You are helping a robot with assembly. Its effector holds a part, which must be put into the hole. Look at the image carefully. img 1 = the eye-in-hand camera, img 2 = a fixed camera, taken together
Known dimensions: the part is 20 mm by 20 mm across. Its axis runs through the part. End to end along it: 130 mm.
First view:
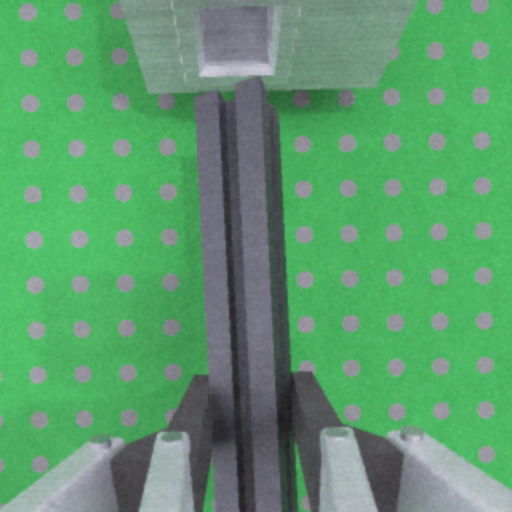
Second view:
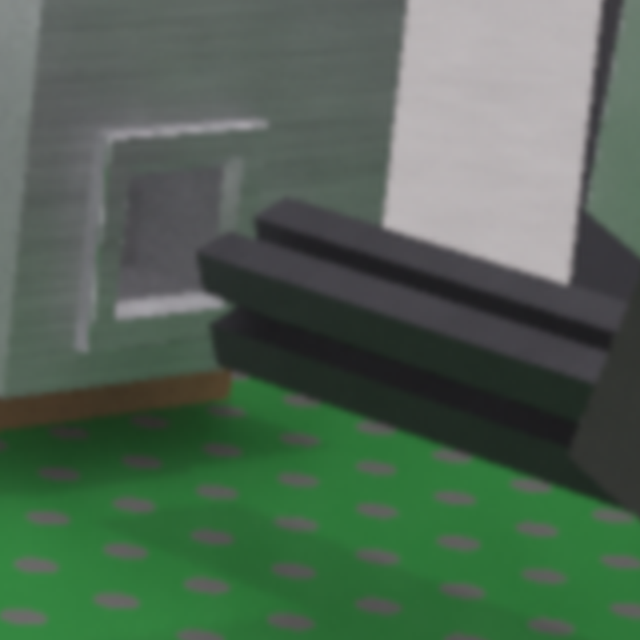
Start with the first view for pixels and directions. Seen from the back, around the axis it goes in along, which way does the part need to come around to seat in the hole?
Clockwise
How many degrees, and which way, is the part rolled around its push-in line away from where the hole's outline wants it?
21° counterclockwise.
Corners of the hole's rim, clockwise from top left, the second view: [138, 177], [233, 168], [220, 294], [125, 305]
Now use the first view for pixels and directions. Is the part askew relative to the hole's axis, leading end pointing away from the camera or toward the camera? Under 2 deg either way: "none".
none
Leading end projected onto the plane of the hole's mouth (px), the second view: [178, 255]
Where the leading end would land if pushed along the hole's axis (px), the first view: [237, 53]
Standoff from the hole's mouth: 16.4 mm
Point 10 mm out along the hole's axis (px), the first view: [237, 79]
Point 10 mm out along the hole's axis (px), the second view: [224, 251]
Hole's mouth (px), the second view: [180, 236]
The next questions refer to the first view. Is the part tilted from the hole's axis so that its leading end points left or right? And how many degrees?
1 deg left
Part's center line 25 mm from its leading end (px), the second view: [369, 320]
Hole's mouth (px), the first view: [236, 44]
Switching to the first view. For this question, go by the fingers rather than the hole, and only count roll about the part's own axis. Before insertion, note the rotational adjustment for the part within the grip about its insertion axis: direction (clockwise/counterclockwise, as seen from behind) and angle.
Clockwise, 19°
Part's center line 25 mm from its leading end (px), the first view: [242, 190]
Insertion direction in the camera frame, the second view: [-0.65, -0.16, 0.74]
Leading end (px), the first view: [238, 107]
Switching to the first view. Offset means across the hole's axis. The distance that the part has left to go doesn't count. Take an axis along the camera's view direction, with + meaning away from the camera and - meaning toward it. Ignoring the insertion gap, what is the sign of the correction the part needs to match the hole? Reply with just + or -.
-
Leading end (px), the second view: [250, 280]
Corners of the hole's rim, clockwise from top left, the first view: [199, 14], [274, 12], [268, 70], [205, 72]
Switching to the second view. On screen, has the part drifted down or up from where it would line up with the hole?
Down
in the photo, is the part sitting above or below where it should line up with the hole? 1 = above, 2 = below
2
